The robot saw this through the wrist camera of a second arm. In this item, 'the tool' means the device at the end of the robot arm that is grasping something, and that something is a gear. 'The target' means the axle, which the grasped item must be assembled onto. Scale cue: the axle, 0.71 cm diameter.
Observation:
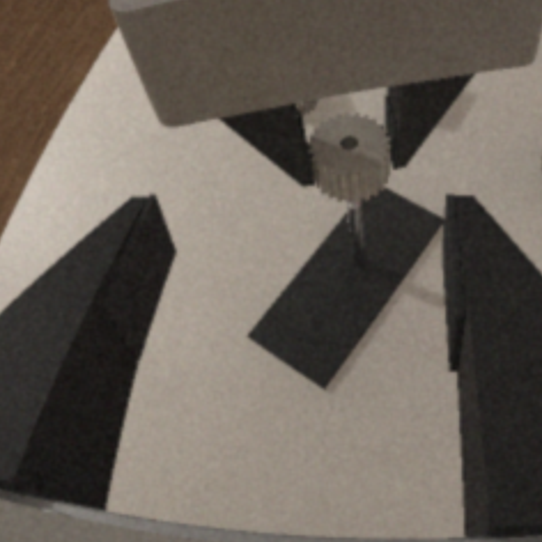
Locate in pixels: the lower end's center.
[351, 171]
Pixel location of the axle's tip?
[353, 200]
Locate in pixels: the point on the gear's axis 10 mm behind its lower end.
[350, 156]
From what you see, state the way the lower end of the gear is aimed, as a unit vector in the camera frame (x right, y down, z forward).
[-0.03, 0.55, 0.83]
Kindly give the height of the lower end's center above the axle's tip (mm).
22.5
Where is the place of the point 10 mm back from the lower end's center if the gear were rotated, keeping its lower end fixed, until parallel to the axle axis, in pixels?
[350, 156]
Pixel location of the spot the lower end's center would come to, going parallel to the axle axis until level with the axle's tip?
[354, 200]
